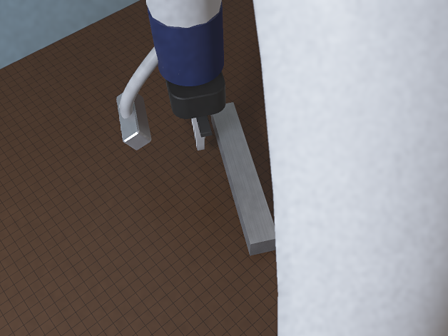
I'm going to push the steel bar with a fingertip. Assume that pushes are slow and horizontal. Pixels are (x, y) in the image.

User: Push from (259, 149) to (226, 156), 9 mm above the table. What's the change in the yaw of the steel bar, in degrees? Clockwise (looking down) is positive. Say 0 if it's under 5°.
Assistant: -16
